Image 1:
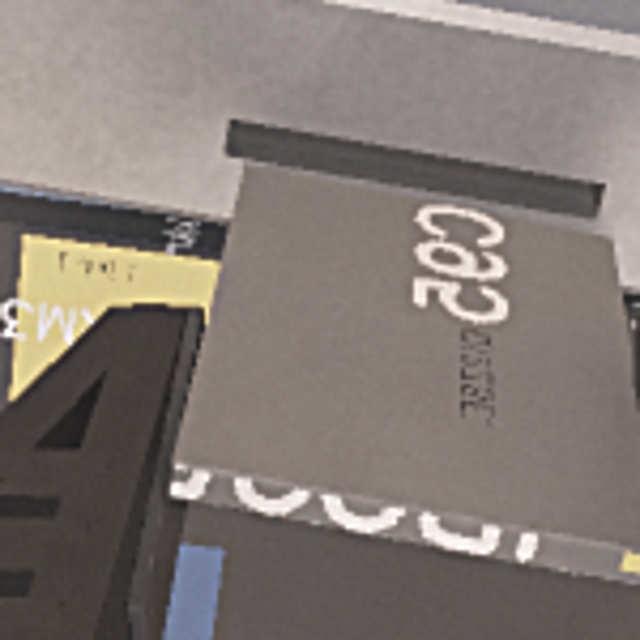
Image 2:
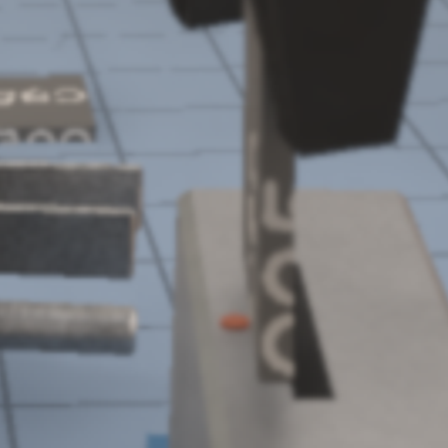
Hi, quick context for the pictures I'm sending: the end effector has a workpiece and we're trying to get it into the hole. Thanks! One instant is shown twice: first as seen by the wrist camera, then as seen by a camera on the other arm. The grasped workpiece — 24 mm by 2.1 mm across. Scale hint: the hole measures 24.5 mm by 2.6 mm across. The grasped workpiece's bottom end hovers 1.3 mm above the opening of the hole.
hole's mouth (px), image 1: (415, 170)
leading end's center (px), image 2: (265, 313)
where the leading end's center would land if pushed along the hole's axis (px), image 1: (426, 204)
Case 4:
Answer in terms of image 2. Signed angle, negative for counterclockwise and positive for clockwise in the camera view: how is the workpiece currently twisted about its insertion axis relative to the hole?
2°
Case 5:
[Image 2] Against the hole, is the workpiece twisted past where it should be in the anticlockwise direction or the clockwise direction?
clockwise
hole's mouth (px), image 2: (296, 326)
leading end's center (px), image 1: (426, 213)
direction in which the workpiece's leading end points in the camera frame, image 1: [0.02, -0.40, 0.91]
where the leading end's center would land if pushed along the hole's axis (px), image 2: (264, 332)
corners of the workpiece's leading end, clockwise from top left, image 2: (242, 252), (272, 252), (292, 384), (257, 385)
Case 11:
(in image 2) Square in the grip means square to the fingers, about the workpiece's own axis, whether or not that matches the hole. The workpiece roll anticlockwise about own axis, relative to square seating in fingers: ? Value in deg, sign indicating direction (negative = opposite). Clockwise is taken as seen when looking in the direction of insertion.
-12
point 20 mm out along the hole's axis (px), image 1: (411, 324)
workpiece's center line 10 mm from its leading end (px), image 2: (267, 171)
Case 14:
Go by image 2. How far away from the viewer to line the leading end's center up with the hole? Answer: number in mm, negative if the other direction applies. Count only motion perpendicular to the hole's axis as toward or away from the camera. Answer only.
1.4
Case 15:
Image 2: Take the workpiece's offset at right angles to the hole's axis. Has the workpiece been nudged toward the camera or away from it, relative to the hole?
Toward it
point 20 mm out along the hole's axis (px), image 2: (312, 37)
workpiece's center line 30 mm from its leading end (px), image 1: (417, 501)
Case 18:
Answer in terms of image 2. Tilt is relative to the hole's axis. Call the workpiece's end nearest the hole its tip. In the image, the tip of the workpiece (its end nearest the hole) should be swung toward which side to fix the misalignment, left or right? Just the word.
left
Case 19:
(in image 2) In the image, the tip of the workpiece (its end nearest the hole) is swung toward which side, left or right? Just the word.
right
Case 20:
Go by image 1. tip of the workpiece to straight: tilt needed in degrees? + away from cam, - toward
+2°
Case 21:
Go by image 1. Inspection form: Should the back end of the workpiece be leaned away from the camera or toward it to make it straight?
The back end should be leaned 2° toward the camera.
